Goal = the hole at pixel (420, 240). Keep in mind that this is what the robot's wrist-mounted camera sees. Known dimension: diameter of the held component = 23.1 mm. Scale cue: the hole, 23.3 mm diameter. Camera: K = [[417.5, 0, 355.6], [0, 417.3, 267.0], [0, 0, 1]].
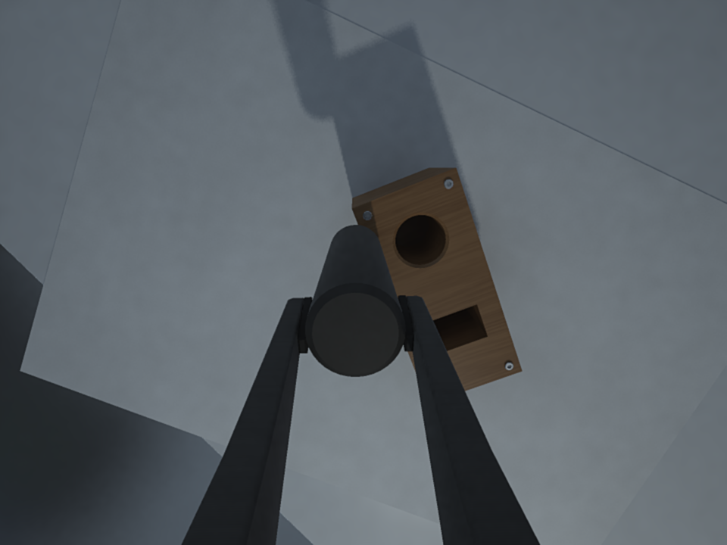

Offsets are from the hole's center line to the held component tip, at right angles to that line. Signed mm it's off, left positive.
29.9 mm
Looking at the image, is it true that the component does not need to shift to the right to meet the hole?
No
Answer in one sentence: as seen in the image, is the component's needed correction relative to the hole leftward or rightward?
Its needed correction is rightward.
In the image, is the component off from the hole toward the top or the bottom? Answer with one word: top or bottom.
bottom
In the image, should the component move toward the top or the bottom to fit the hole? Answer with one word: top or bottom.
top
